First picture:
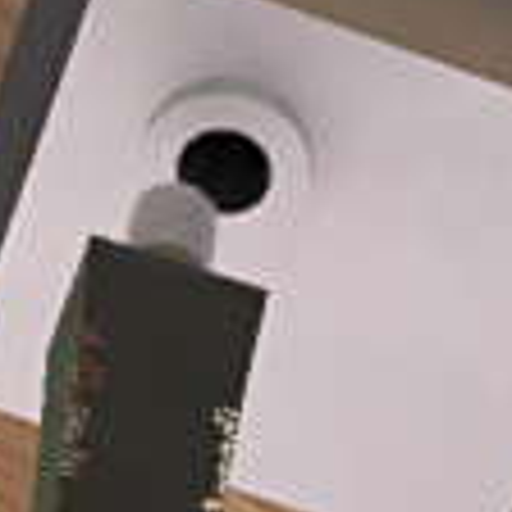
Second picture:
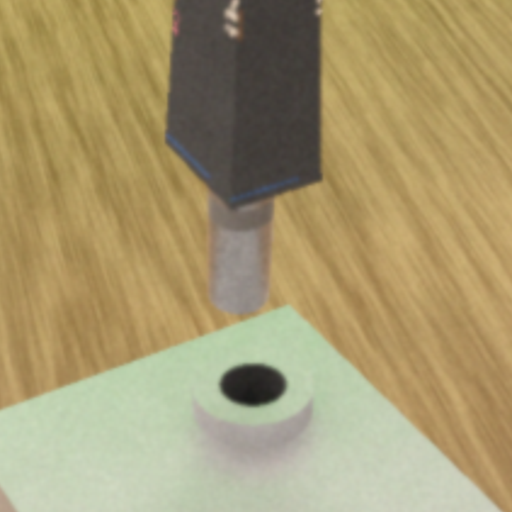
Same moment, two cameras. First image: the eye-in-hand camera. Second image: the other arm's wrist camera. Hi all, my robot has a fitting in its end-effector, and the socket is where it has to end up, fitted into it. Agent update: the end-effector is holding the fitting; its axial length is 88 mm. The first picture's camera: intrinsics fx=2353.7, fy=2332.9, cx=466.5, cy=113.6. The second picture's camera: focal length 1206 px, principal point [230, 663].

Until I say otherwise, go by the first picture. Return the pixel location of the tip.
[174, 219]
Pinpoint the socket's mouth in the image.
[224, 172]
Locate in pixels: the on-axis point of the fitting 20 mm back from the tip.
[154, 340]
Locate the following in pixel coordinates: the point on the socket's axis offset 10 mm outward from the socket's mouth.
[211, 223]
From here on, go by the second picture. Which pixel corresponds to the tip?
[238, 295]
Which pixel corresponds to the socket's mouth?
[253, 384]
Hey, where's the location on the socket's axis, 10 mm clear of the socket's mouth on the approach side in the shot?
[253, 316]
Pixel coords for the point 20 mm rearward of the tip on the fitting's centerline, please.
[243, 135]
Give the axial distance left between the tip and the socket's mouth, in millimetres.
11
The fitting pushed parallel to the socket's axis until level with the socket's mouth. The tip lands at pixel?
[239, 371]
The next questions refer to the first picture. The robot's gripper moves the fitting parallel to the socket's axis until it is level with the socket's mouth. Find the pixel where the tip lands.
[190, 162]
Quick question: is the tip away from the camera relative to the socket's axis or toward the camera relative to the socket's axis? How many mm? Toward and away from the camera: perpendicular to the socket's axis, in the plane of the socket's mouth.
0 mm
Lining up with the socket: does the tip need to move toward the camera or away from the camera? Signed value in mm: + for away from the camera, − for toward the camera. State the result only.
0
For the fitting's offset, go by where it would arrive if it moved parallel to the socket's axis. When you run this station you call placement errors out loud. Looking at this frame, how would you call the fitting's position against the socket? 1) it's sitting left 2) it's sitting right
1
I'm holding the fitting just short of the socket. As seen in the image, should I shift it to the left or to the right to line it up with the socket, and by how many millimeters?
To the right, 3 mm
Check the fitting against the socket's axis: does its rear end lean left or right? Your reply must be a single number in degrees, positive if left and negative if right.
-3
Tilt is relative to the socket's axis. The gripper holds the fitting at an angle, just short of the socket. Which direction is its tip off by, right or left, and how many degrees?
Left, 3 degrees
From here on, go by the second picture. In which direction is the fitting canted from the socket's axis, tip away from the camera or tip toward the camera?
away
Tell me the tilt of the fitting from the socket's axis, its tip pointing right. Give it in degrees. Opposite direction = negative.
-2
